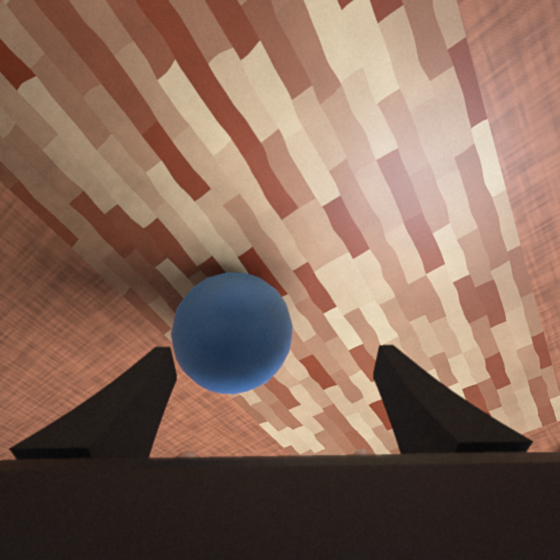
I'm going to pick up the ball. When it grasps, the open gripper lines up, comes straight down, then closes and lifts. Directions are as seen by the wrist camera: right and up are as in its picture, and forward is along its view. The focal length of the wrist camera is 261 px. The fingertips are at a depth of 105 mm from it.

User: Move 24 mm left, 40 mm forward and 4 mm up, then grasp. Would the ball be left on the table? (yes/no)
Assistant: no
